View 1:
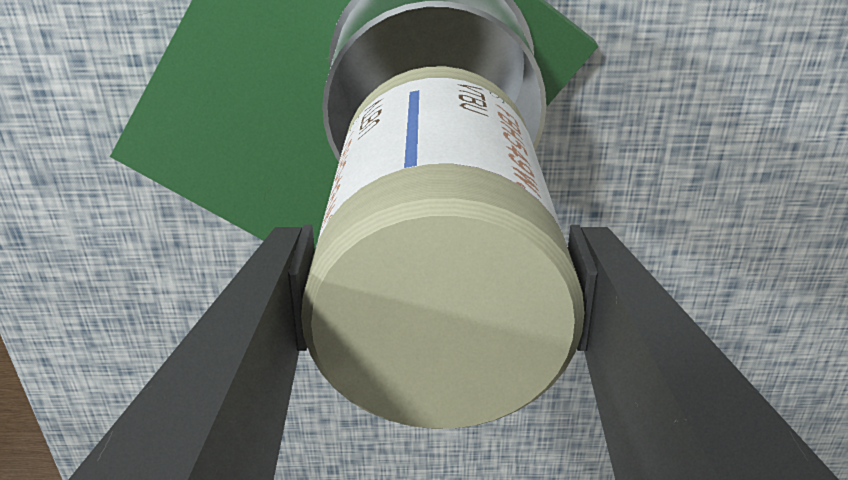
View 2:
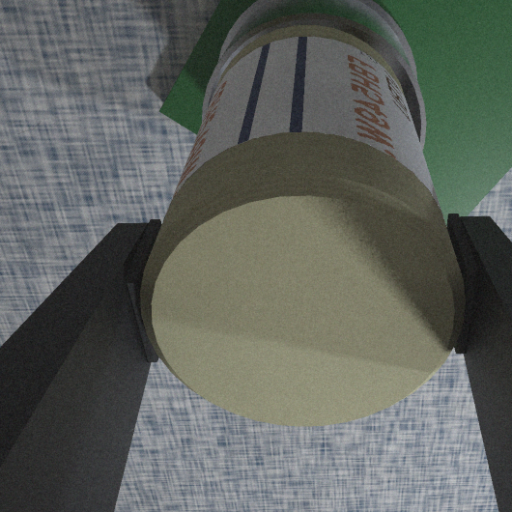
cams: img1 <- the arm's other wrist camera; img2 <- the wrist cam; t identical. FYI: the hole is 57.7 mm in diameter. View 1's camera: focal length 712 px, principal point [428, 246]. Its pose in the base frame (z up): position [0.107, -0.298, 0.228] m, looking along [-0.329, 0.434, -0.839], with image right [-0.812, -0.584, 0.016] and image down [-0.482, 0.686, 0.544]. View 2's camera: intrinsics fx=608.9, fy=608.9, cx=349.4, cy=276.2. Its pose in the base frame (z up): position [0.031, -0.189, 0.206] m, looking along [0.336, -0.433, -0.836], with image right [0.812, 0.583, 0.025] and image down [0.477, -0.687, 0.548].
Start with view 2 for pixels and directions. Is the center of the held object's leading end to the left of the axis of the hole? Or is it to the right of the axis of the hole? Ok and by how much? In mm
1 mm left
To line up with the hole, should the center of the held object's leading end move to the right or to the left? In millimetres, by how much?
1 mm right
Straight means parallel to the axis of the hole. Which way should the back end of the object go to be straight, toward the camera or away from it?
Toward the camera, by 3°.
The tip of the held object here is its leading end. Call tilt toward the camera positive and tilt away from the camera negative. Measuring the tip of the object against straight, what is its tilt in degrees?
+3°
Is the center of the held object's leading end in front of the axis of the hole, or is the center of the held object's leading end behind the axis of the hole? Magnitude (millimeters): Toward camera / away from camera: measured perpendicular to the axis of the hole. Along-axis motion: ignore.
6 mm in front
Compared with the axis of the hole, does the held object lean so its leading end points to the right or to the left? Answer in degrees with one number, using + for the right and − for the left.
-1
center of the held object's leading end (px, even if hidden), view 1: [437, 155]
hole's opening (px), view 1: [434, 115]
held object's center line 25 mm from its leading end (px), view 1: [438, 197]
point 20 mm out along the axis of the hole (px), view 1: [436, 146]
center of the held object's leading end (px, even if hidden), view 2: [310, 124]
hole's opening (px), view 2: [314, 132]
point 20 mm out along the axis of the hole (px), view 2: [312, 161]
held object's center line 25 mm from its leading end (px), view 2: [309, 169]
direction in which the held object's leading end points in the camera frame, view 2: [-0.04, -0.59, 0.80]
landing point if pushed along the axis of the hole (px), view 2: [312, 109]
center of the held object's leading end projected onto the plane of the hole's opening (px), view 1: [436, 137]
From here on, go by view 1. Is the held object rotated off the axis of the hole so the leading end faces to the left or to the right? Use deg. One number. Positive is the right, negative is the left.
1
